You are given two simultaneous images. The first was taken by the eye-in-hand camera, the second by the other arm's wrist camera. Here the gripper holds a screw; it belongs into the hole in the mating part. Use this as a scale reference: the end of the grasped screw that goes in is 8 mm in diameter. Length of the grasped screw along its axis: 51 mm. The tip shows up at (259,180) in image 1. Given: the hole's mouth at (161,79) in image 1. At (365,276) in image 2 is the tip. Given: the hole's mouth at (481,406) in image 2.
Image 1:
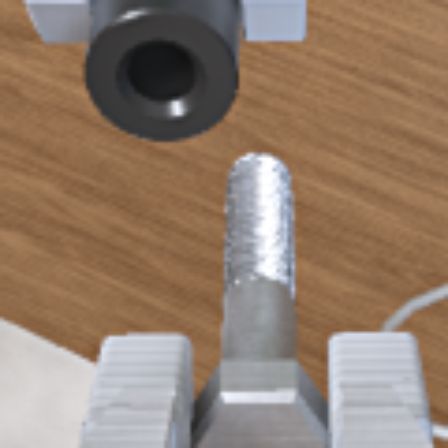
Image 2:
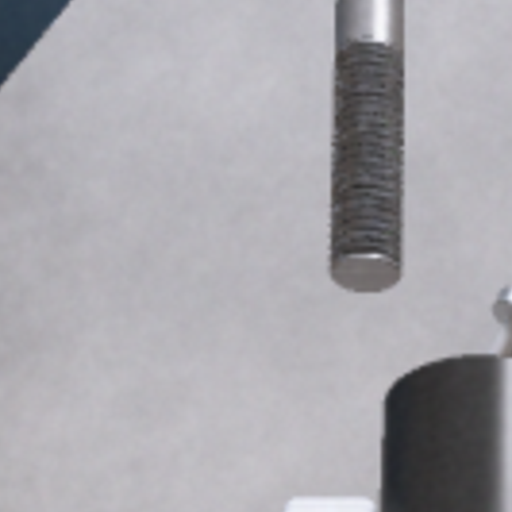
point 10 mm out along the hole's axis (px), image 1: (157,124)
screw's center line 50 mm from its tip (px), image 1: (260,439)
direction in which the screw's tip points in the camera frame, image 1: [-0.02, -0.63, 0.78]
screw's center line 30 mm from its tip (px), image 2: (369,38)
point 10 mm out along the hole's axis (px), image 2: (481,323)
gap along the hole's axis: 18.0 mm
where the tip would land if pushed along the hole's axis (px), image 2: (359,421)
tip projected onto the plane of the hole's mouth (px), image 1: (260,97)
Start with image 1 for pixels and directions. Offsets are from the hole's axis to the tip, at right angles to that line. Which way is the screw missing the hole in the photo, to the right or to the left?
It's missing it to the right.
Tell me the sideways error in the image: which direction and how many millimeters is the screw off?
Right, 12.7 mm
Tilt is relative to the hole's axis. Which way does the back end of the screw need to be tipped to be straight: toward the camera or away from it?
The back end needs to be tipped away from the camera.
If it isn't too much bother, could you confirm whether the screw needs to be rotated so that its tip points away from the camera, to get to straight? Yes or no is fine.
No
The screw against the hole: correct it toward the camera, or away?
toward the camera
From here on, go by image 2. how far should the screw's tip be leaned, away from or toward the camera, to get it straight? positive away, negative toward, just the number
-6.6°
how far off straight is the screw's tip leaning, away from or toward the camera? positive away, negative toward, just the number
+6.6°
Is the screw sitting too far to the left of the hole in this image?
Yes
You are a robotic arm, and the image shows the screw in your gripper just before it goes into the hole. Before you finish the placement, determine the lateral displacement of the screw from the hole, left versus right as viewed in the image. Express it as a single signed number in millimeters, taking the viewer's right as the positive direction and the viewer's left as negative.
-12.3 mm
